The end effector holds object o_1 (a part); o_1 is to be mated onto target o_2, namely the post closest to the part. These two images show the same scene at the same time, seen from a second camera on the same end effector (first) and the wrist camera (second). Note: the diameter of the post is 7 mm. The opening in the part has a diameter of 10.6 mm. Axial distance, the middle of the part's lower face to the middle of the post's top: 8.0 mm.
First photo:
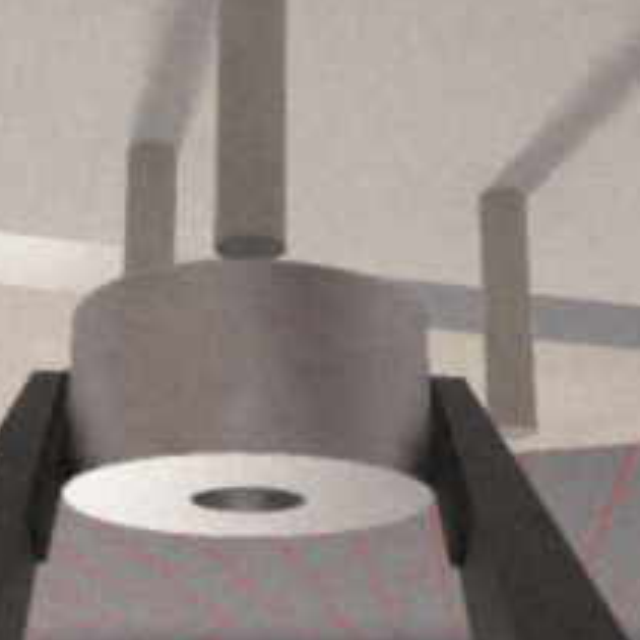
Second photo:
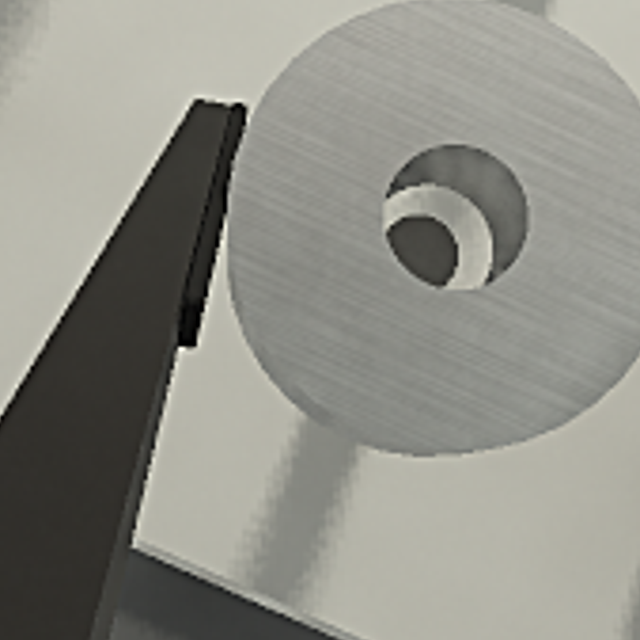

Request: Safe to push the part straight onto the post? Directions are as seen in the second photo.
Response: Yes. It's lined up and straight, so slide it straight on.
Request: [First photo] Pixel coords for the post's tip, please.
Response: (250, 249)
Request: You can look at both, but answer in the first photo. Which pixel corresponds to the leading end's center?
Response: (249, 326)
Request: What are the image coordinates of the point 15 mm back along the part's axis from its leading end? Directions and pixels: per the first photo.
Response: (248, 483)
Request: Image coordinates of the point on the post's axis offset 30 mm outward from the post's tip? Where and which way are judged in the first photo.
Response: (247, 561)
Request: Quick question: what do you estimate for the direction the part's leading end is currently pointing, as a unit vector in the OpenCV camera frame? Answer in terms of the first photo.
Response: [0.01, -0.96, 0.27]
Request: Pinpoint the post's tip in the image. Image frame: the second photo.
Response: (418, 254)
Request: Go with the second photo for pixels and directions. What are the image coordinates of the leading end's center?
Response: (428, 249)
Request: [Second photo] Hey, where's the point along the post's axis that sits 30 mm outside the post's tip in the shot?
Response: (468, 194)
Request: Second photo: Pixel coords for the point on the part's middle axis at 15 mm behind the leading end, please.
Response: (453, 220)
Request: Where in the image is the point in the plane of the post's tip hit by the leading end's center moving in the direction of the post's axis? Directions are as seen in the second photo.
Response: (417, 262)
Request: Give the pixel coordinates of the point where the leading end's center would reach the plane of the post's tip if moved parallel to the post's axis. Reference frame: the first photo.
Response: (250, 246)
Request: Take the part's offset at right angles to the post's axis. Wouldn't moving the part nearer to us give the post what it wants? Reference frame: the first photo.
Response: No
